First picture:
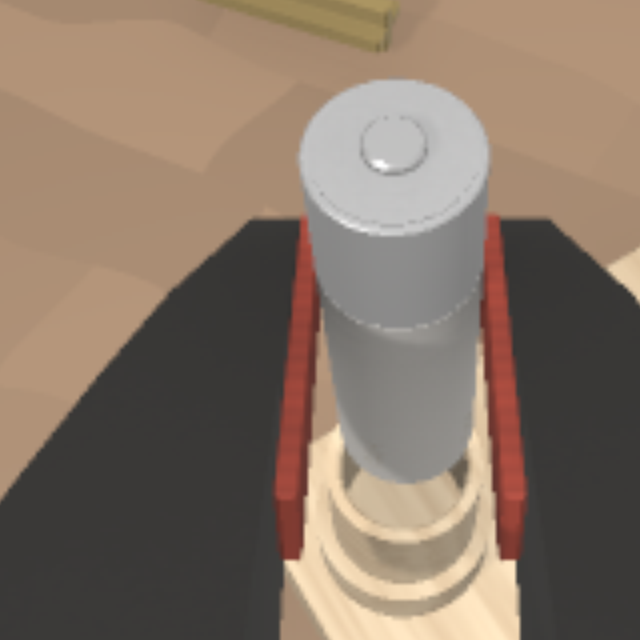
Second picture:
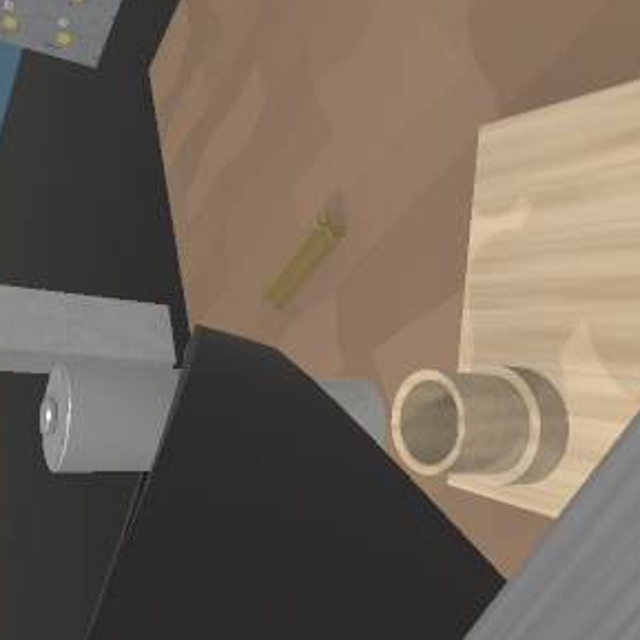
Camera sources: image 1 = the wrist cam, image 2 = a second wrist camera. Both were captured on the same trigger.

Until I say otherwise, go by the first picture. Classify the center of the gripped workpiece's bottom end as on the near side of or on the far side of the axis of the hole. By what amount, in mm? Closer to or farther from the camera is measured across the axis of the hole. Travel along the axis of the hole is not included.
1 mm to the near side

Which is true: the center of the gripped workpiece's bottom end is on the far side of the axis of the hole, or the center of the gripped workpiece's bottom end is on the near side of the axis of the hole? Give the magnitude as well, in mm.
1 mm to the near side

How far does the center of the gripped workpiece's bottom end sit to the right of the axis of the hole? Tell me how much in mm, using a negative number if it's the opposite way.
0
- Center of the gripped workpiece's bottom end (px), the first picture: [406, 420]
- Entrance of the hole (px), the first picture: [404, 463]
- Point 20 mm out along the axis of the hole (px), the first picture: [404, 393]
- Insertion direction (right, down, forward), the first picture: [0.00, 0.58, 0.81]
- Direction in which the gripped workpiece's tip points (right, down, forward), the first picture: [0.02, 0.58, 0.81]
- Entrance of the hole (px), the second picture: [425, 421]
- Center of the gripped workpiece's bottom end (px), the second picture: [360, 422]
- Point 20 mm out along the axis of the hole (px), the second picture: [335, 418]
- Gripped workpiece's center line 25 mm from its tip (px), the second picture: [224, 419]
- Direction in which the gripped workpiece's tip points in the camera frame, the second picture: [0.87, 0.09, 0.48]
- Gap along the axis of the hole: 16 mm
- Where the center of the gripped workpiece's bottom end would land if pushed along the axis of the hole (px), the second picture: [429, 425]
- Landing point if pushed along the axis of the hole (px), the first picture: [405, 472]

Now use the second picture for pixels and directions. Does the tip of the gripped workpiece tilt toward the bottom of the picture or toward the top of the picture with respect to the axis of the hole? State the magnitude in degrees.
1° up

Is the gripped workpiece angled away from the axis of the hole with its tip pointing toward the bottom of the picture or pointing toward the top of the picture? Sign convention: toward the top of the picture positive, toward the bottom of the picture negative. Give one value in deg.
+1
